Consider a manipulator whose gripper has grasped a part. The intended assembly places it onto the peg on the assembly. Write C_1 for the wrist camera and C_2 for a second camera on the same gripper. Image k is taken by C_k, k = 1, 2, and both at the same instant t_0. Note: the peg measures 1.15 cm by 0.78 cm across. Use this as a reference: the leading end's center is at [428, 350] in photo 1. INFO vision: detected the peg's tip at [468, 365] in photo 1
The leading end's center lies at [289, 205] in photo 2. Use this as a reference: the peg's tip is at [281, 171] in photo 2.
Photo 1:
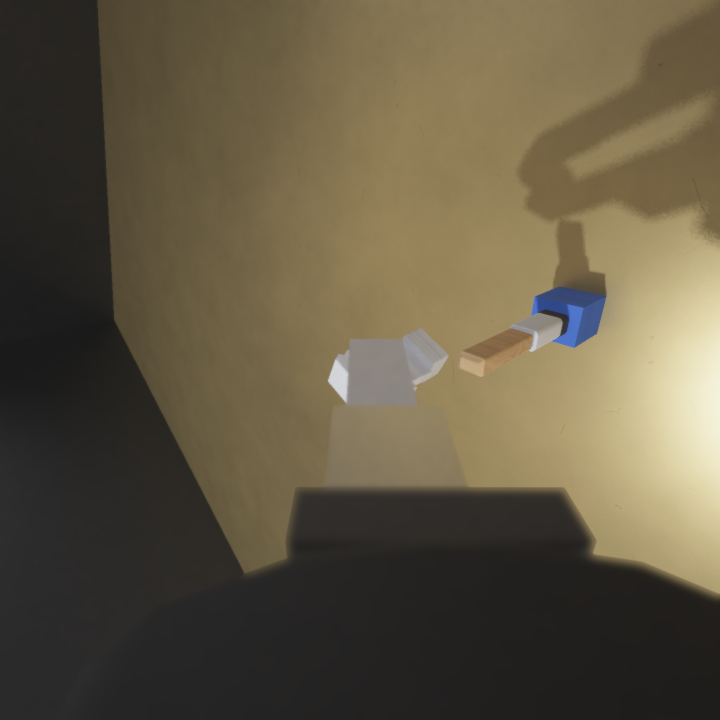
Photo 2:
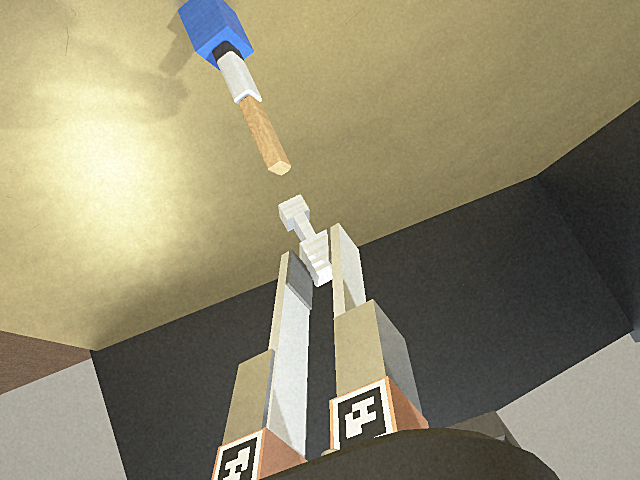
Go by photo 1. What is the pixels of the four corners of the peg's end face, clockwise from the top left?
[460, 356], [478, 363], [477, 374], [458, 367]
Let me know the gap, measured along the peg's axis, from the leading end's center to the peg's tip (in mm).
12.7 mm
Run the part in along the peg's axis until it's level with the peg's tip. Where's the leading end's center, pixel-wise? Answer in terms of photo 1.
[449, 341]
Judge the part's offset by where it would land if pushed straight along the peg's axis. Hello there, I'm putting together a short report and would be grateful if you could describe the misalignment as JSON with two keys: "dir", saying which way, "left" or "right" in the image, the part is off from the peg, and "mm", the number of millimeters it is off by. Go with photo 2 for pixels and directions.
{"dir": "left", "mm": 3.1}
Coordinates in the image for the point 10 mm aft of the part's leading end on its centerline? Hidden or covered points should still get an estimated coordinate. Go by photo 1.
[411, 360]
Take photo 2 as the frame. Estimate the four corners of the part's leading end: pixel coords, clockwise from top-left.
[277, 204], [300, 193], [300, 206], [279, 217]
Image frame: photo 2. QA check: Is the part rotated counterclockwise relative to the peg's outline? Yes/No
No
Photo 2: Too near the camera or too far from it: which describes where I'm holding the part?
Too far from it.
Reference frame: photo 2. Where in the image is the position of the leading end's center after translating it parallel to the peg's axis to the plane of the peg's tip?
[279, 183]
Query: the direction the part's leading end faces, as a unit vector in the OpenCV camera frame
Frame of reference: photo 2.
[-0.49, -0.83, 0.26]
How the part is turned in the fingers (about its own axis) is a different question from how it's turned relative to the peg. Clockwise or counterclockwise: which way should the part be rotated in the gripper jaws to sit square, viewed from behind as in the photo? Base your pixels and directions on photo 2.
Counterclockwise
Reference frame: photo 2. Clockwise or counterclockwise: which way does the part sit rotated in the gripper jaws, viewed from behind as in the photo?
Clockwise
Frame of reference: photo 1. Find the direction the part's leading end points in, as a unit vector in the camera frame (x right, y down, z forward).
[0.74, -0.37, 0.56]
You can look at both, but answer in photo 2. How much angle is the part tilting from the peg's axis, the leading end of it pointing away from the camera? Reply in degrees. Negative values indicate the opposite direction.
+2
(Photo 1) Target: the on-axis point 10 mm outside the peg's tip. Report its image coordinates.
[452, 373]
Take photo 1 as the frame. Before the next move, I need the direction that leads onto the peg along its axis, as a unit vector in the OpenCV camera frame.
[0.74, -0.29, 0.61]
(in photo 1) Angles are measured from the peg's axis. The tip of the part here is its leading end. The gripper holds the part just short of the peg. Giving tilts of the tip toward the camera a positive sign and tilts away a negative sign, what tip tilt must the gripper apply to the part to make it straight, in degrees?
-3°
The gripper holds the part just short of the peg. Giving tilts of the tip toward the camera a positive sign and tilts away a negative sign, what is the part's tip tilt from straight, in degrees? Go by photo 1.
+3°
